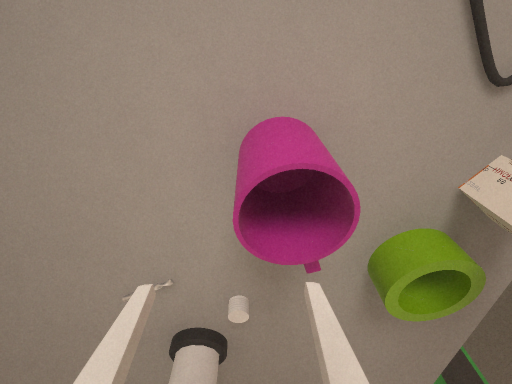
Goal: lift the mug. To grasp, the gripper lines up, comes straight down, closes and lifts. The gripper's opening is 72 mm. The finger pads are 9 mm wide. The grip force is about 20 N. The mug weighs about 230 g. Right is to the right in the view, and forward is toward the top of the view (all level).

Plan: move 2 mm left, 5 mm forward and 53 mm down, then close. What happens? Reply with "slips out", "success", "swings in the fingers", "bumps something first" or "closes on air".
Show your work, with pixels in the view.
Open fingertips: (176, 214) and (287, 213)
Their height above the table: 87 mm
Way in: clear.
The fingers overlap it by 9 mm from their tips.
Width at the pads: 3 mm
Once gripped, the pads press on it head-on.
Weight: about 230 g
Center of mass: (287, 185), 40 mm horizontally from the middle of where it's gripped
The pads can hold that.
Answer: success
